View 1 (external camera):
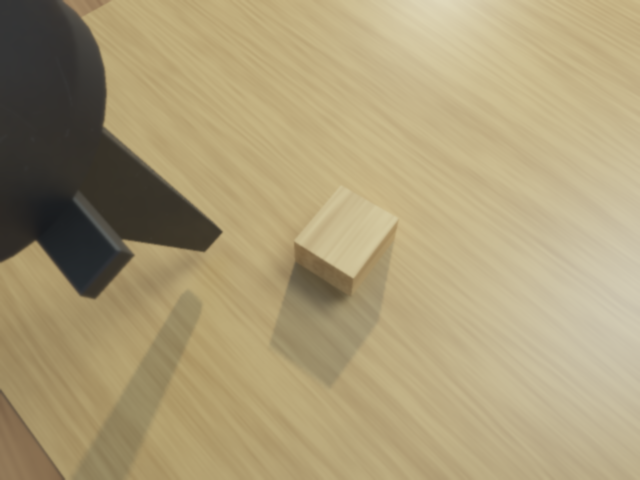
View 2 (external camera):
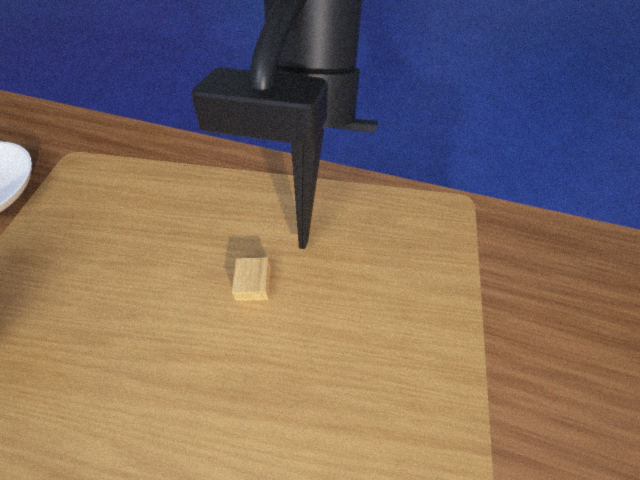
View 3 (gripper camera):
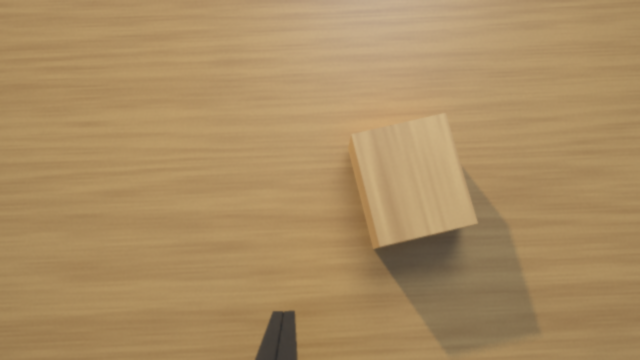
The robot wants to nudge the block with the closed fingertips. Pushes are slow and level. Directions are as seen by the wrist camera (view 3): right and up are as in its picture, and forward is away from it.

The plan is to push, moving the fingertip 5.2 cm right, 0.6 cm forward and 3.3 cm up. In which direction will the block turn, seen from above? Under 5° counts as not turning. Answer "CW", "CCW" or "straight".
CCW

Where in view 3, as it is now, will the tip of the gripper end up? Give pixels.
(460, 210)

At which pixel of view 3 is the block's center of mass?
(408, 183)

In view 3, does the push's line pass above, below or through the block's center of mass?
Below it
